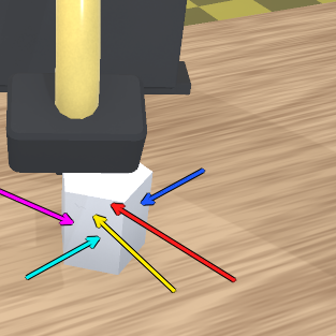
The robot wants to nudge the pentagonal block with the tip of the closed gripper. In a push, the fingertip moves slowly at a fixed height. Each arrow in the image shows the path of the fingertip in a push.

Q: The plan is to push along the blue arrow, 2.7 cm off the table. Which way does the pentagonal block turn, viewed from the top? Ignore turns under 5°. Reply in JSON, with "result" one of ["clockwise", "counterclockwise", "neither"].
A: {"result": "clockwise"}
